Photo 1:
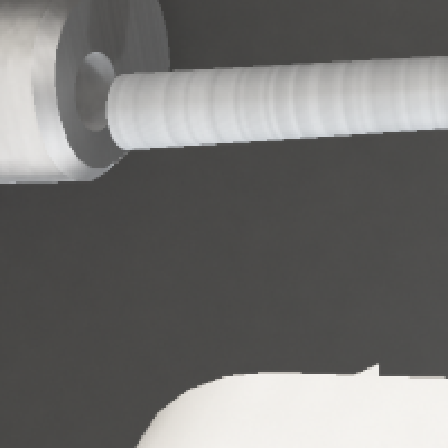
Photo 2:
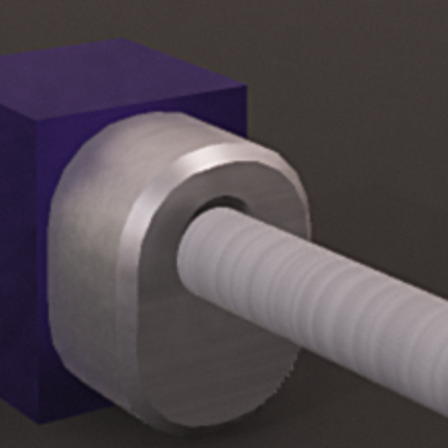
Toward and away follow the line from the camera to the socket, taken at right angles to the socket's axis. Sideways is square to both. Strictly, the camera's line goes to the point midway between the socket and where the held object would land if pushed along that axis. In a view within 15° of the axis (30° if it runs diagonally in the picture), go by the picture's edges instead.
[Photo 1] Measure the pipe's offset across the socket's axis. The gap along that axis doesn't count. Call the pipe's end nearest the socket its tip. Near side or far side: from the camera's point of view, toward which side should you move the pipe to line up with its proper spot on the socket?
Near side

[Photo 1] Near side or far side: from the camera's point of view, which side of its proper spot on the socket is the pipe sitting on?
Far side

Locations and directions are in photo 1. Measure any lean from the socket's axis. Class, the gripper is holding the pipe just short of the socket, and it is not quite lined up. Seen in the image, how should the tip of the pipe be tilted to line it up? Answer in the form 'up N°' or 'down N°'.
up 3°

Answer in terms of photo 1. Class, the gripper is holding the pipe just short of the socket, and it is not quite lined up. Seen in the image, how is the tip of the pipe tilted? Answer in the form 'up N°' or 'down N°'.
down 3°

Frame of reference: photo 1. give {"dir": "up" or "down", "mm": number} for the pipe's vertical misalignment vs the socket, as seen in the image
{"dir": "down", "mm": 2.8}

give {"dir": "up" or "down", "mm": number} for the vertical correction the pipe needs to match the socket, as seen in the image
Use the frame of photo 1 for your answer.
{"dir": "up", "mm": 2.8}

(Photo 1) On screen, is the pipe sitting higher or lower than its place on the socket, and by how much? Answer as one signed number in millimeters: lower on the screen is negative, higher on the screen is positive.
-2.8 mm
